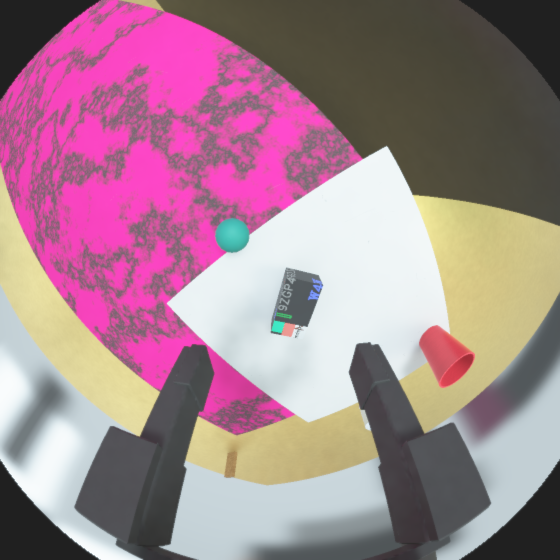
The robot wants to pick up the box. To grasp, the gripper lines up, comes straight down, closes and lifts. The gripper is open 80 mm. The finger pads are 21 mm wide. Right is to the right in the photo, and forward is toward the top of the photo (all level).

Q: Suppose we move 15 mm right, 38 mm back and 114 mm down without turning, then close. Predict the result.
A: It's held firmly, and lifts cleanly.
